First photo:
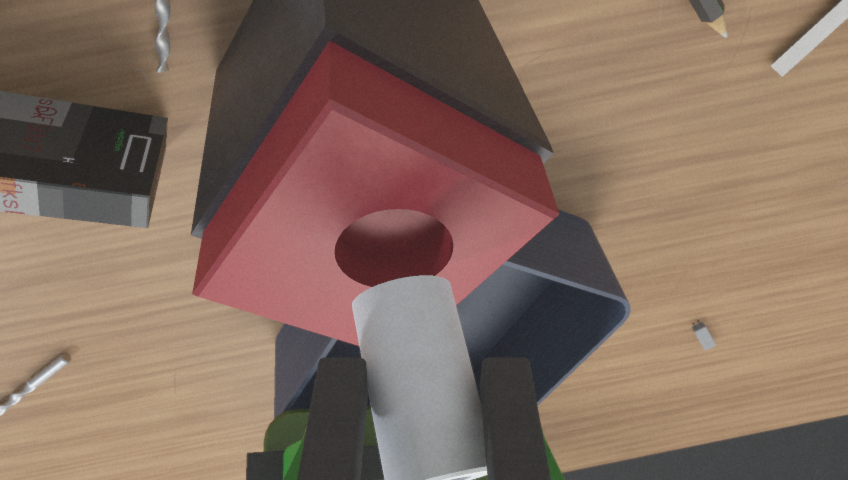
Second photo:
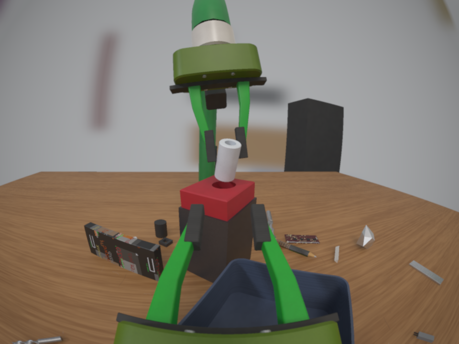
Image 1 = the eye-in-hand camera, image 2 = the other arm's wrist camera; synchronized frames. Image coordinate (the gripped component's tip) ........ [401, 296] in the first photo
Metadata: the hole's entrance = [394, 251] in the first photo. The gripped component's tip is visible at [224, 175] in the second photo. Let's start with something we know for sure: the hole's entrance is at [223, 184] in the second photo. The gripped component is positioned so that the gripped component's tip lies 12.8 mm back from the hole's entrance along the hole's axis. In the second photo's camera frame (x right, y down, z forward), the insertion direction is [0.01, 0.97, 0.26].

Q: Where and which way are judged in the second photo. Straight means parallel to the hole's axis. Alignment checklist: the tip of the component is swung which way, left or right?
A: left
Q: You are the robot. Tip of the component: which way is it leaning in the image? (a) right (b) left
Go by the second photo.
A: b
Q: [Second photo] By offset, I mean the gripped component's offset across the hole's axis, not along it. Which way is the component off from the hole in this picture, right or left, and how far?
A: Right, 1 mm
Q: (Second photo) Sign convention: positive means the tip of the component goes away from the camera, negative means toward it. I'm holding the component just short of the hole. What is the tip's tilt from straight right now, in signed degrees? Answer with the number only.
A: 18
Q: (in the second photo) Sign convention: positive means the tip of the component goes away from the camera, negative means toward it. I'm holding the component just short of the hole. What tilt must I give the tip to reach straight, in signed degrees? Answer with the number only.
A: -18
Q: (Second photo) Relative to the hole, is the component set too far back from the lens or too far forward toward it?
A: Too far forward toward the lens, 3 mm.
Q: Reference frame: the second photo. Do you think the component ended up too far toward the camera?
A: Yes
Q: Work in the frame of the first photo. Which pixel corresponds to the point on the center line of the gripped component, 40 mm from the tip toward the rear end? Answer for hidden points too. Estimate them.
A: [437, 456]
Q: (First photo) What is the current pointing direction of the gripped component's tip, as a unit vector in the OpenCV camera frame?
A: [-0.22, -0.89, 0.40]
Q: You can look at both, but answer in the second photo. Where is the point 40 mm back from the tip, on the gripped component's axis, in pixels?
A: [229, 147]
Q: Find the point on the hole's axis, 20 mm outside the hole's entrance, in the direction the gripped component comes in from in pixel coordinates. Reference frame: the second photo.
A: [223, 169]
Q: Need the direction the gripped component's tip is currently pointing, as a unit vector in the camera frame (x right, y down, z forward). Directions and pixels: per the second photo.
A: [-0.15, 0.83, 0.53]
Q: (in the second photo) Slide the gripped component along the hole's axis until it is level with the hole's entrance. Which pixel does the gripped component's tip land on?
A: [224, 185]
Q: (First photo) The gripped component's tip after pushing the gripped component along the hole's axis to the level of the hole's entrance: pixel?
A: [398, 258]
